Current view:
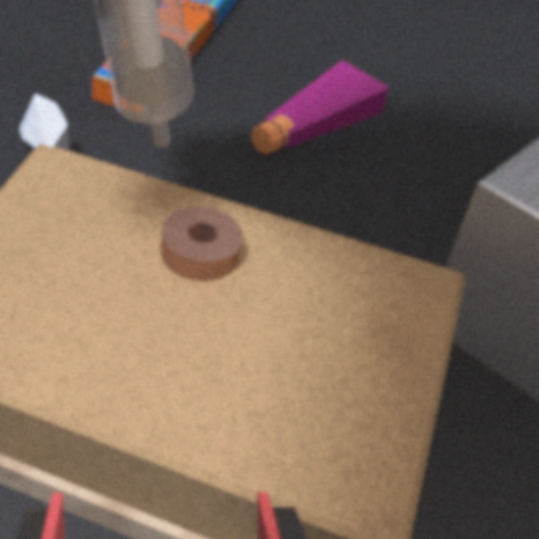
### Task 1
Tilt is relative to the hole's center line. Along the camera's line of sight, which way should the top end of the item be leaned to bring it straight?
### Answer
Away from the camera

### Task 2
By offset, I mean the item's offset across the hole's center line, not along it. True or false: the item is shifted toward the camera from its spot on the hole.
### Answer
False

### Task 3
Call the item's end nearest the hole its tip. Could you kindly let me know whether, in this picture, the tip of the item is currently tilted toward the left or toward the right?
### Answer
The tip is tilted toward the right.

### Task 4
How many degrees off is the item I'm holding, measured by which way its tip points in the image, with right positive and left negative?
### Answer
11°

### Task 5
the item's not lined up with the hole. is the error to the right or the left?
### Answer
to the left
